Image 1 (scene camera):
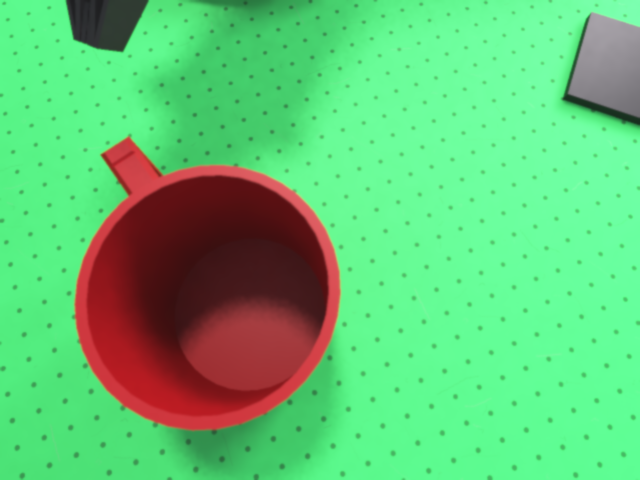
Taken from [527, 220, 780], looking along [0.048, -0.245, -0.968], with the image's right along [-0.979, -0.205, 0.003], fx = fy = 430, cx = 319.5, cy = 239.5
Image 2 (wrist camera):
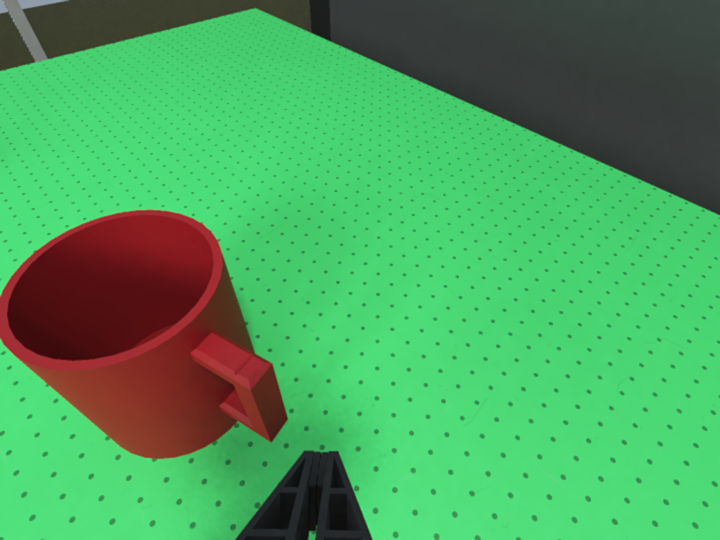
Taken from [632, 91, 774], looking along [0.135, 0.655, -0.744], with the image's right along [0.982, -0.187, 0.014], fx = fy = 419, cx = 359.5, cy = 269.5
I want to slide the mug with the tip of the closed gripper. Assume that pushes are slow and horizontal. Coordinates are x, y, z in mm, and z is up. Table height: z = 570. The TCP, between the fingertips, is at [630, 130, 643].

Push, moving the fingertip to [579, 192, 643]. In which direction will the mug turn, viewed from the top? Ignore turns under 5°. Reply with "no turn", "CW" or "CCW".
no turn
